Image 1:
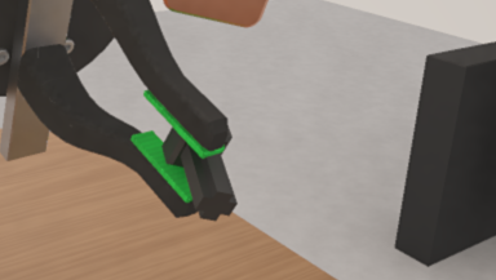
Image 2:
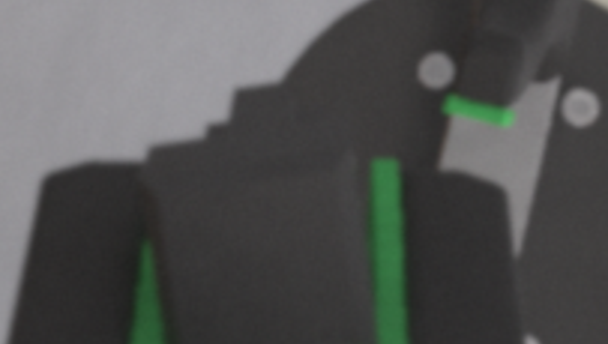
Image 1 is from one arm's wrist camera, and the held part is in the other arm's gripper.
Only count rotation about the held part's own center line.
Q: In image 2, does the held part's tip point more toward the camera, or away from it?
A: Away

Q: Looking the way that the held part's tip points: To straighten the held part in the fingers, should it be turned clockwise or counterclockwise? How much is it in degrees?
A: 11° clockwise

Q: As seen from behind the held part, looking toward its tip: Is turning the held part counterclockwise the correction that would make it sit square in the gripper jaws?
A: No

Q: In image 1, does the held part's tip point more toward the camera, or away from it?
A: Toward
